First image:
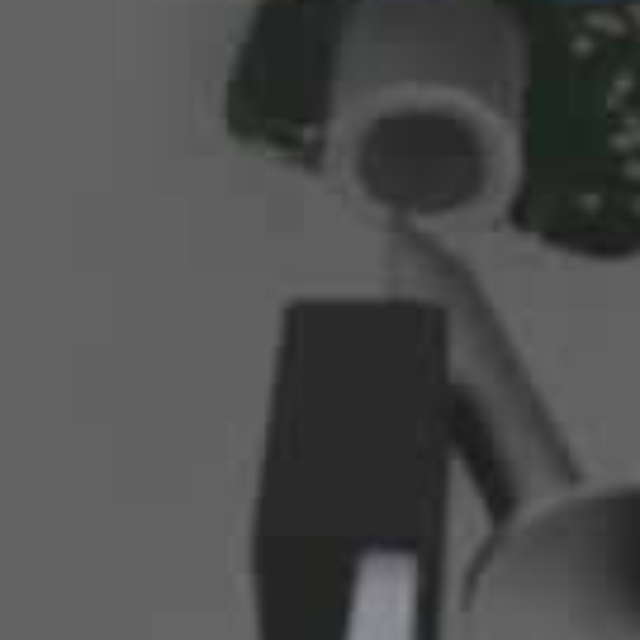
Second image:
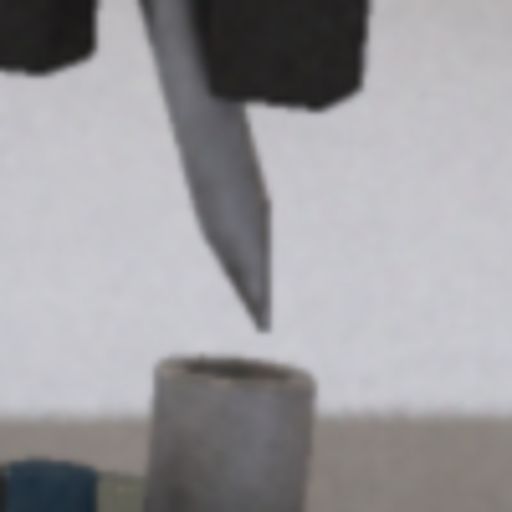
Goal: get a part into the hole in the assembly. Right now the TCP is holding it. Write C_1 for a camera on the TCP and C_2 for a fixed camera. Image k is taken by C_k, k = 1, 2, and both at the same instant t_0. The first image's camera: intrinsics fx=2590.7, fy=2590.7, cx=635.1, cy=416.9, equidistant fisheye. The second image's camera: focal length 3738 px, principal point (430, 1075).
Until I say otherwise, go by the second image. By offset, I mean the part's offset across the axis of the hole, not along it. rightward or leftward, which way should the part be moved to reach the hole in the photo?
leftward
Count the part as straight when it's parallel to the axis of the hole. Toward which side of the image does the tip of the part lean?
Right
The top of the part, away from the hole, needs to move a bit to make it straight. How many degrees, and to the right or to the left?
20° to the right
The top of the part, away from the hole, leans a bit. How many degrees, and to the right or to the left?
20° to the left
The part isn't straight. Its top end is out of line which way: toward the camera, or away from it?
away
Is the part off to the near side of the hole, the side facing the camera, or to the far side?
far
